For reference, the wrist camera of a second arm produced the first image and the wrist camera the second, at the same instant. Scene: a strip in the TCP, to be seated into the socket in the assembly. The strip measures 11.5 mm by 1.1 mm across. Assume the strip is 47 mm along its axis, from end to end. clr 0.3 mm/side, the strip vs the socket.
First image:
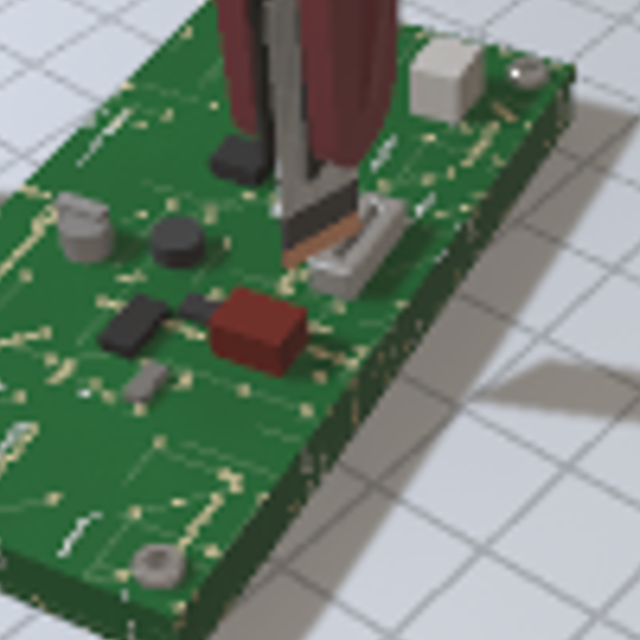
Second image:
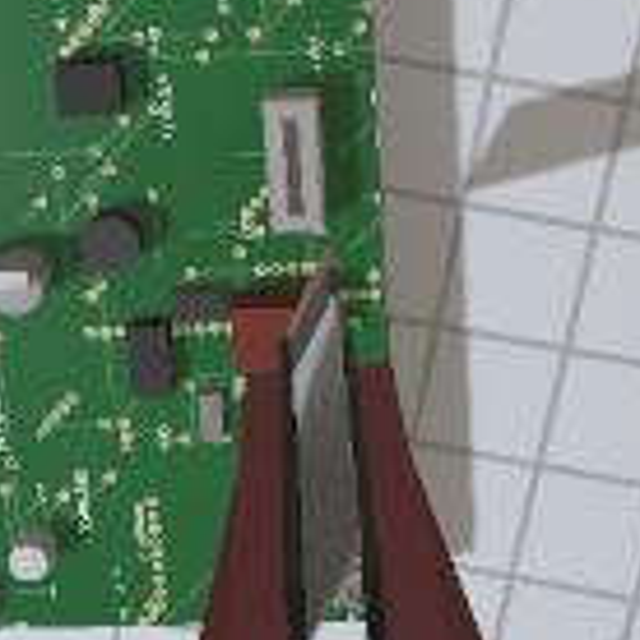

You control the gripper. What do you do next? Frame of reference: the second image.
Swing the strip's back end 6 degrees left and 7 degrees towards the camera, pivoting on its leading end. Twist it 27 degrees counterclockwise, as seen from its back end. Shift the strip 4.1 mm left and 12.0 mm towards the camera. Then slide it straight in.

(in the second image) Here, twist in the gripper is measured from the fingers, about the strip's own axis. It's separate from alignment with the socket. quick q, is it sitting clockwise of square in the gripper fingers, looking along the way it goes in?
yes
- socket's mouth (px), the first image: (358, 230)
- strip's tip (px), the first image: (322, 248)
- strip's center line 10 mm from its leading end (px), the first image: (318, 197)
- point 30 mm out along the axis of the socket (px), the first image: (348, 51)
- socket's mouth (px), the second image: (293, 167)
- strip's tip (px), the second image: (310, 289)
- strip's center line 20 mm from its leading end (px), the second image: (318, 395)
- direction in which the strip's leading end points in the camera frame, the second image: [-0.05, -0.33, 0.94]
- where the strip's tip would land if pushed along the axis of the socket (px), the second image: (313, 264)
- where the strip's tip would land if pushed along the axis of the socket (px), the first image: (325, 289)
